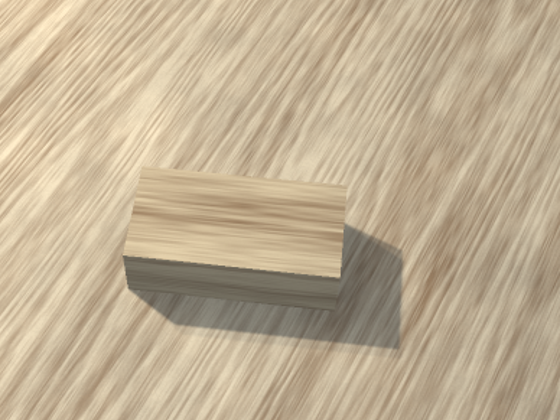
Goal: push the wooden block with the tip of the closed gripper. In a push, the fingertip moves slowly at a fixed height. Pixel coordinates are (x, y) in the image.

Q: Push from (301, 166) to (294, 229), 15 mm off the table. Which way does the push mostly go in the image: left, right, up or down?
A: down

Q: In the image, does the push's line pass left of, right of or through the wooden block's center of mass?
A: Right of it

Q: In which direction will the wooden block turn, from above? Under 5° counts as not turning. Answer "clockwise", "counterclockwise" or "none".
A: clockwise
